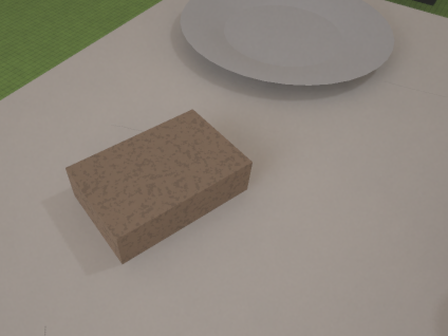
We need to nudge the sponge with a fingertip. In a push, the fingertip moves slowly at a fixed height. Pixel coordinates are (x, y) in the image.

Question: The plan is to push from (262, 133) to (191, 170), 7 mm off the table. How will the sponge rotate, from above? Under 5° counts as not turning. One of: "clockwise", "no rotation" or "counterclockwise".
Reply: no rotation
